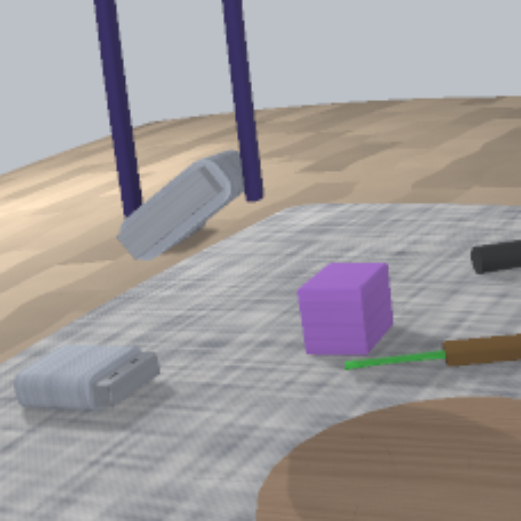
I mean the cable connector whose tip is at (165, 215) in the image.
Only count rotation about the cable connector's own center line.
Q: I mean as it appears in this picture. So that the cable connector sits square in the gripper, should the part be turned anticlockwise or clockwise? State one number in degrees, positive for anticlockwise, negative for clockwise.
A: -31

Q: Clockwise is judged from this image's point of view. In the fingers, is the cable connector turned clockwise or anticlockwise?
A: Anticlockwise
